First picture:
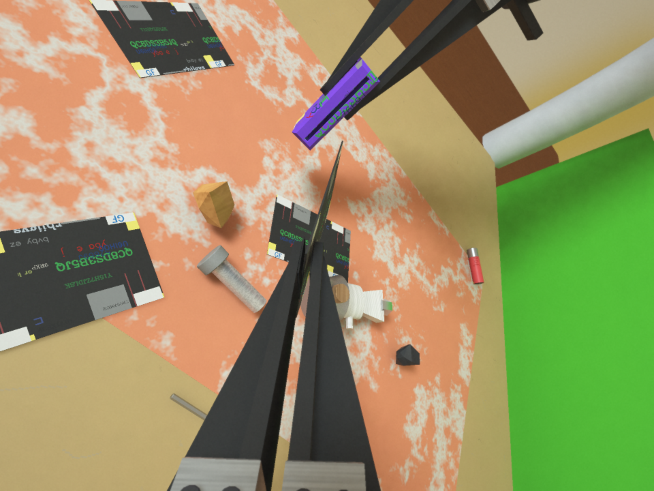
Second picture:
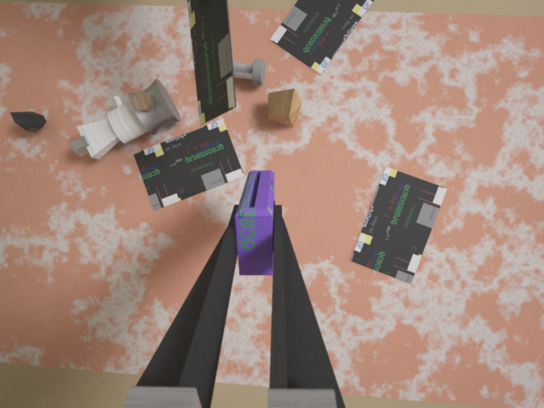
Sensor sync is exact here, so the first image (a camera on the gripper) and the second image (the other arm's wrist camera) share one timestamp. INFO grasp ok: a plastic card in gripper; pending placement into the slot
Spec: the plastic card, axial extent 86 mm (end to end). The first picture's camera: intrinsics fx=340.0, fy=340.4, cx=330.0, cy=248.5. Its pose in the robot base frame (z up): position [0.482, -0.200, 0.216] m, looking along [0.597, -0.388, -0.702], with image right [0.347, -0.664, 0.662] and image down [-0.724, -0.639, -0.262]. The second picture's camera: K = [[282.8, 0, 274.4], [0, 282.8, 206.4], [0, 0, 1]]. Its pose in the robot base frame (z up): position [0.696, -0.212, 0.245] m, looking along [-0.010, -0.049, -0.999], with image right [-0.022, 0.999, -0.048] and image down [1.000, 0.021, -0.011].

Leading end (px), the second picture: (215,117)
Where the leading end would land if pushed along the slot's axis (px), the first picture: (335,160)
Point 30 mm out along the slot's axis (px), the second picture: (253,132)
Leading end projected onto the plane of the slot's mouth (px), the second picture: (220,173)
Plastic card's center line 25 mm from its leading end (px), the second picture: (211,73)

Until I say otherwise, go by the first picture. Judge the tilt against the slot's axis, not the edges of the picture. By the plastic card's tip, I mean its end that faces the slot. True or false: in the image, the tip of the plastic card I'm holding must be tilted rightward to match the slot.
False

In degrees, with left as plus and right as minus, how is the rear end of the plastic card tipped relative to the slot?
+10°
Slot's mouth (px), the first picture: (335,110)
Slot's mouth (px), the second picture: (255,186)
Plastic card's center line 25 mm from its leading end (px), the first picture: (326,204)

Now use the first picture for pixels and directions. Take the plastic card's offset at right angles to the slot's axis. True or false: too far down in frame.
True

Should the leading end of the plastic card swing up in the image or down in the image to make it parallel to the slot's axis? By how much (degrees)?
16 degrees down
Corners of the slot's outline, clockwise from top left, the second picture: (256,171), (260,171), (253,207), (248,207)

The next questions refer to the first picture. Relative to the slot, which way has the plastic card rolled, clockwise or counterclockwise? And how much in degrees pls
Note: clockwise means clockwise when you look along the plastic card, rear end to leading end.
35 degrees counterclockwise

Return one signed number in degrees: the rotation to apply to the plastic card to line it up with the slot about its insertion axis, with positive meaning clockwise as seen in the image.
35
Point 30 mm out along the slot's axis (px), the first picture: (335,120)
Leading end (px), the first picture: (334,178)
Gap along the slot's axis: 34.6 mm
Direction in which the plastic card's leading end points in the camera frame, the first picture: [0.19, -0.73, 0.65]

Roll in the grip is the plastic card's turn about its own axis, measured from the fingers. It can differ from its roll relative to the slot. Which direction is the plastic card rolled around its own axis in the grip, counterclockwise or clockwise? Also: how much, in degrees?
8 degrees clockwise

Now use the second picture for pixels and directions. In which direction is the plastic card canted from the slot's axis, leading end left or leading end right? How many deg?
1 degree right
